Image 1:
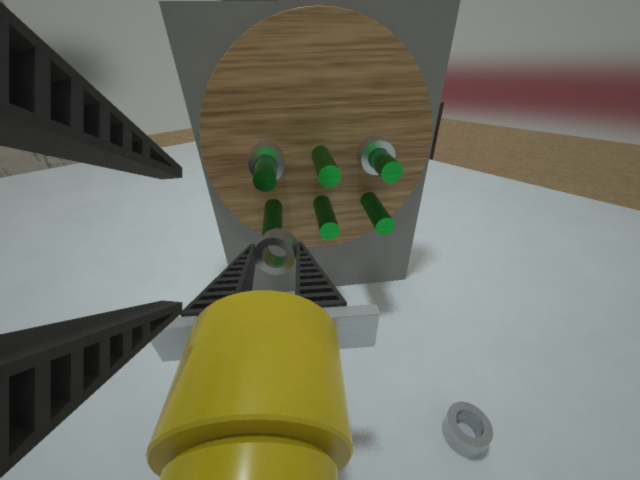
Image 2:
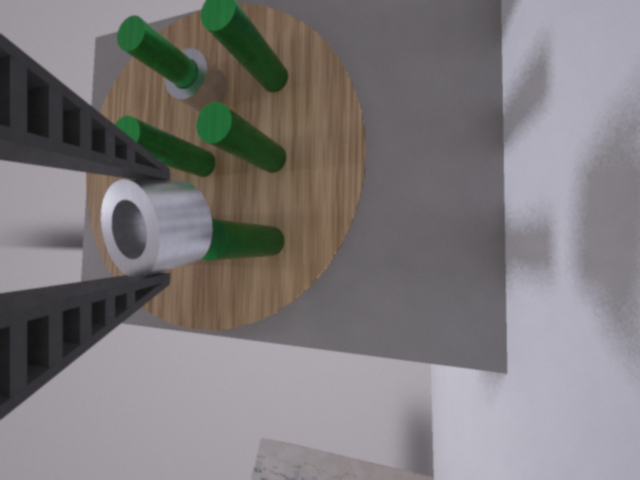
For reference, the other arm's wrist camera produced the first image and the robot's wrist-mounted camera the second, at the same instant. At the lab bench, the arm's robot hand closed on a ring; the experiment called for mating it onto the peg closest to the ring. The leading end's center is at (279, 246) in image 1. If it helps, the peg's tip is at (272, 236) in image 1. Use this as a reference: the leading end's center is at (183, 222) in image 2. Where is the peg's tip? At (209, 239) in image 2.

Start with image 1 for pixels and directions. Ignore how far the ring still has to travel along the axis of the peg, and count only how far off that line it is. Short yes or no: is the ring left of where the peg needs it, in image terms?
No
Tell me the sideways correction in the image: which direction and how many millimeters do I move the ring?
Left, 4.6 mm
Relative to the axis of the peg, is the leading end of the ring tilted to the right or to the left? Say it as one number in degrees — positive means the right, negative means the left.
+12
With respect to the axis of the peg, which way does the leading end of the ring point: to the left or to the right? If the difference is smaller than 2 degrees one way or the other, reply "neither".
Right
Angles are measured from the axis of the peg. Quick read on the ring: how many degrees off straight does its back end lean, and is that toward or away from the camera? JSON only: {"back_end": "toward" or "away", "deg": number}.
{"back_end": "toward", "deg": 10}
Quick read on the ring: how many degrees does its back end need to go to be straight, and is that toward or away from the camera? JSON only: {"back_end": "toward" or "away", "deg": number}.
{"back_end": "away", "deg": 10}
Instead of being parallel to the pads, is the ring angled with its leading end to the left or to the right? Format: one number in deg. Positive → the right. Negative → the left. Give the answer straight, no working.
+7
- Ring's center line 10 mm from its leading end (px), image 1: (276, 252)
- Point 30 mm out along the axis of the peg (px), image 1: (271, 264)
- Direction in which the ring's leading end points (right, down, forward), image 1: [0.06, -0.39, 0.92]
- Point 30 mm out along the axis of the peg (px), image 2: (121, 237)
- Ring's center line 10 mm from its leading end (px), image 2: (148, 227)
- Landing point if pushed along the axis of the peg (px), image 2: (210, 225)
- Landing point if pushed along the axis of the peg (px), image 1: (279, 235)
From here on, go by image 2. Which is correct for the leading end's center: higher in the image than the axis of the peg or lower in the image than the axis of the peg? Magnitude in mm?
4.6 mm higher
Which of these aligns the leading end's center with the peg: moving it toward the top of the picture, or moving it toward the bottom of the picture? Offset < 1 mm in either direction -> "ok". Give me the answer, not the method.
Down
